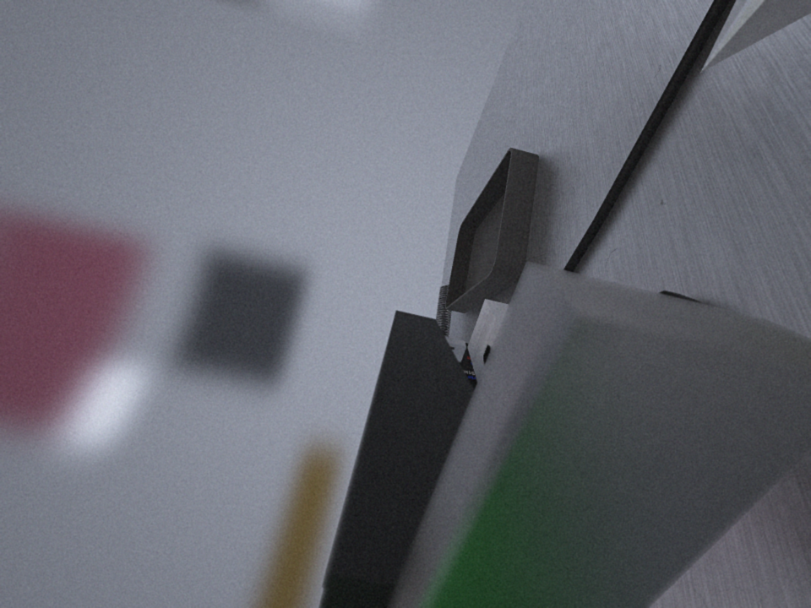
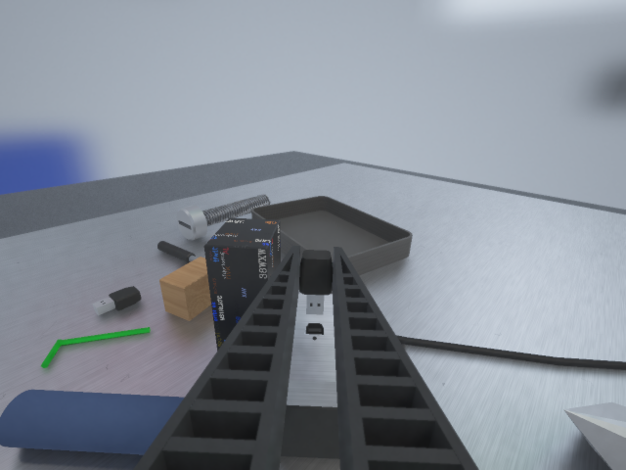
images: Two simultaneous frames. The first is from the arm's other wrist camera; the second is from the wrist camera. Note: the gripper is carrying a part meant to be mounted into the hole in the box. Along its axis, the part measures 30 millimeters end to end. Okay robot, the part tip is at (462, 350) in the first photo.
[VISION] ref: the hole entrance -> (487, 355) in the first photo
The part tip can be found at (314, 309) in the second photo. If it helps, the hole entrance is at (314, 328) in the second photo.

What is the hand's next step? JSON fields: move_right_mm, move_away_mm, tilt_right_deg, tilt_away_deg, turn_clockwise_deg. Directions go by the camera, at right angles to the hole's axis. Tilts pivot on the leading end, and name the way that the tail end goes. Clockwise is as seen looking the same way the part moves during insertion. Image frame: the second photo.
{"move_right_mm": 0.3, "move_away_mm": -0.2, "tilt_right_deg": 0, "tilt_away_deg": 0, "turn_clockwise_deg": 0}
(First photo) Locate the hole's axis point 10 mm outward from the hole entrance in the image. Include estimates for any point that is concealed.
(465, 350)
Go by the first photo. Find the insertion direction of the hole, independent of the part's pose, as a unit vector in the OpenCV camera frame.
[0.97, 0.22, 0.06]
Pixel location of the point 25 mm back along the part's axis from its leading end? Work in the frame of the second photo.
(316, 264)
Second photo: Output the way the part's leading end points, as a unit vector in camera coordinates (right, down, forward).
[-0.02, 0.92, 0.40]
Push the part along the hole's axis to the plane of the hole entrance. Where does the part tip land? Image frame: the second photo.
(314, 328)
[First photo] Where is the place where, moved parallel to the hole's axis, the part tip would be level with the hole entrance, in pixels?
(486, 355)
